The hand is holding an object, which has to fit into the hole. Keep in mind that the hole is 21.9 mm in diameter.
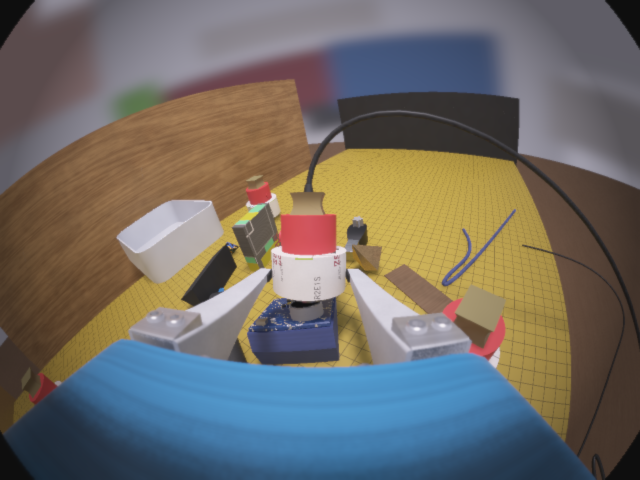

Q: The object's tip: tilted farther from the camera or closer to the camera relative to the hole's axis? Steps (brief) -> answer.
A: If it were straight, the object would be seen about 73° from end-on
It's seen about 67° from end-on
Its back end leans 73 - 67 = 6° closer to the camera, so its tip points farther from the camera
Answer: farther
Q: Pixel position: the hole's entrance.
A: (305,302)
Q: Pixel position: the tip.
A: (309,297)
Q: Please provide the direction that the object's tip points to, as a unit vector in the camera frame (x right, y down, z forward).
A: [0.00, 0.99, 0.15]
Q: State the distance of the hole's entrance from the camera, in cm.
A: 17.6 cm
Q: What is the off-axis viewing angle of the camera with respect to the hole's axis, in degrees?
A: 72°
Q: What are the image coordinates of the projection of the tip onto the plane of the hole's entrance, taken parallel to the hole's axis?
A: (310,301)
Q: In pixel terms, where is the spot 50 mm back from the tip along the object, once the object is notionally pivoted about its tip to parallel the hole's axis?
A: (298,231)
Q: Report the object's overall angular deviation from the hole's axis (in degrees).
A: 10°
